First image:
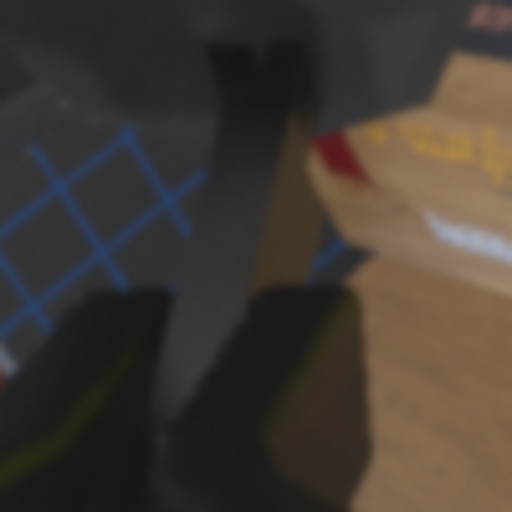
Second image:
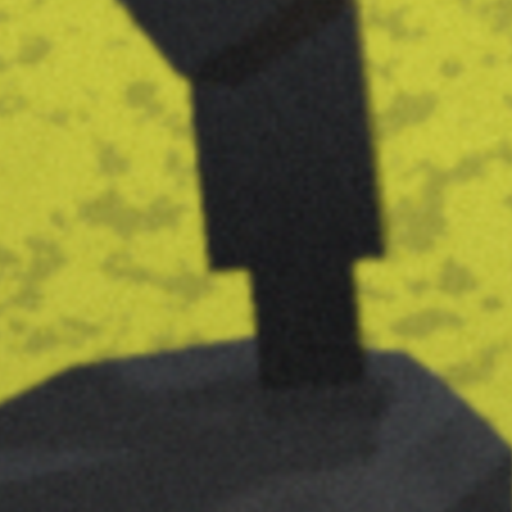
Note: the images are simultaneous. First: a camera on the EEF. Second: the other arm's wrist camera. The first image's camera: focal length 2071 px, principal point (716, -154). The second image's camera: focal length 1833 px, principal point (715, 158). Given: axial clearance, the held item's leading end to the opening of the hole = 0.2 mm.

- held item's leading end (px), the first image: (295, 72)
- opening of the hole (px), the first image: (237, 78)
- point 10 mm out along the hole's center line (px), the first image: (203, 219)
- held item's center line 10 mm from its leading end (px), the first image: (263, 209)
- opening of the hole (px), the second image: (322, 408)
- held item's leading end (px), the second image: (315, 380)
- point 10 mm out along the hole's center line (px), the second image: (309, 221)
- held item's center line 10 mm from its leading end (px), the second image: (294, 199)
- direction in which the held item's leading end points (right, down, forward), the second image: [0.06, 0.97, 0.24]
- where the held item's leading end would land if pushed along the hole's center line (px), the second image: (315, 384)
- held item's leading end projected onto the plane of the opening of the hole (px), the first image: (296, 68)
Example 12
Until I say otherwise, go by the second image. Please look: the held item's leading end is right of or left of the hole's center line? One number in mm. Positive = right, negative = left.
0
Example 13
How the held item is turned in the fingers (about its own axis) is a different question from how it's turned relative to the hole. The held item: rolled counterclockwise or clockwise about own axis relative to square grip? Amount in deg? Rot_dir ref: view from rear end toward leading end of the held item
0 degrees
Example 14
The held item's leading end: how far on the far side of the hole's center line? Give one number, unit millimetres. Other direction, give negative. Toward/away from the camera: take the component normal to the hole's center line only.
+4
